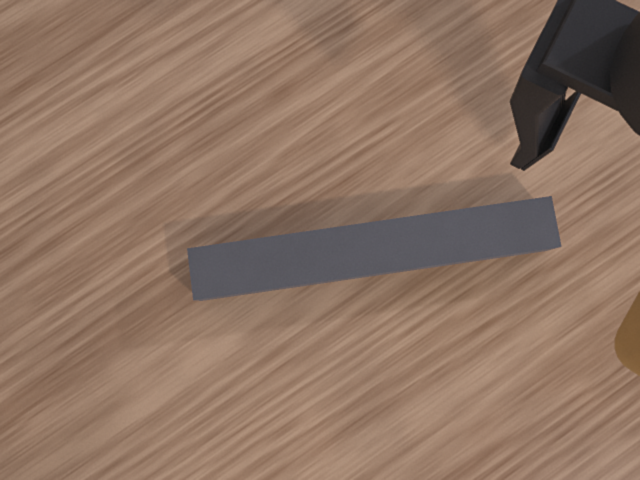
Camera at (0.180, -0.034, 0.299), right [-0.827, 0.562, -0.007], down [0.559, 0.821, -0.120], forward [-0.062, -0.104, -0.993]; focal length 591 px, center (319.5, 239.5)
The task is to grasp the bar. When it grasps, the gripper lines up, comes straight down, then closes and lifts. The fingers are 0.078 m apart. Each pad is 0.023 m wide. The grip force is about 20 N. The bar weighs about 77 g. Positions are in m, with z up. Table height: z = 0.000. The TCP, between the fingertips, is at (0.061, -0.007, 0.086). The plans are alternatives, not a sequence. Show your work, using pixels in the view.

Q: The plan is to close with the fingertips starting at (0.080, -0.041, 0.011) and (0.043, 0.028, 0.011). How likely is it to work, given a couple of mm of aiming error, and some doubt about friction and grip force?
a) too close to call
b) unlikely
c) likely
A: Open fingertips: (483, 186) and (627, 259)
Their height above the table: 0.011 m
Way in: clear.
The fingers overlap it by 0.008 m from their tips.
They meet a corner or a slope.
That's too steep for friction to hold.
Answer: b

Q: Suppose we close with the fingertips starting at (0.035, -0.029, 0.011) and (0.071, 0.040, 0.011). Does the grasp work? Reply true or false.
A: Open fingertips: (569, 156) and (597, 312)
Their height above the table: 0.011 m
Way in: clear.
Between the pads: nothing. They close 0.003 m to the side of it.
Answer: false

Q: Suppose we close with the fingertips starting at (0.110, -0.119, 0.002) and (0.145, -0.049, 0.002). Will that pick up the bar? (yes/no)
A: Open fingertips: (344, 101) and (365, 248)
Their height above the table: 0.002 m
Way in: a finger hits the bar at (391, 244).
Answer: no

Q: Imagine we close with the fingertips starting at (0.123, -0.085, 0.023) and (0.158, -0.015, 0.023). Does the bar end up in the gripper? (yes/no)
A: Open fingertips: (363, 157) and (386, 320)
Their height above the table: 0.023 m
Way in: clear.
Between the pads: nothing. They close 0.004 m short of it.
Answer: no

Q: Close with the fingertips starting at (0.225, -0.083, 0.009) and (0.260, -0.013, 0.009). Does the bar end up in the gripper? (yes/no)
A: Open fingertips: (193, 281) and (208, 444)
Their height above the table: 0.009 m
Way in: a finger hits the bar at (190, 280).
Answer: no

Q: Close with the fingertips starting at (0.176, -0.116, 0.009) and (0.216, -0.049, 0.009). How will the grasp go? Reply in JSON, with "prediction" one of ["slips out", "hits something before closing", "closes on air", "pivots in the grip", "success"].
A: Open fingertips: (239, 172) and (245, 328)
Their height above the table: 0.009 m
Way in: clear.
The fingers overlap it by 0.011 m from their tips.
Width at the pads: 0.024 m
Once gripped, the pads press on it head-on.
Weight: about 77 g
Center of mass: (372, 249), 0.064 m horizontally from the middle of where it's gripped
The pads can hold that.
Answer: {"prediction": "success"}

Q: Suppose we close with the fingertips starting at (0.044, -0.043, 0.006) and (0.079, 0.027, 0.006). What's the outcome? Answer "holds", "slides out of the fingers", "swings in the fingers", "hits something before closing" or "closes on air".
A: Open fingertips: (535, 147) and (562, 299)
Their height above the table: 0.006 m
Way in: clear.
The fingers overlap it by 0.014 m from their tips.
Width at the pads: 0.024 m
Once gripped, the pads press on it head-on.
Weight: about 77 g
Center of mass: (372, 249), 0.085 m horizontally from the middle of where it's gripped
The pads can hold that.
Answer: holds
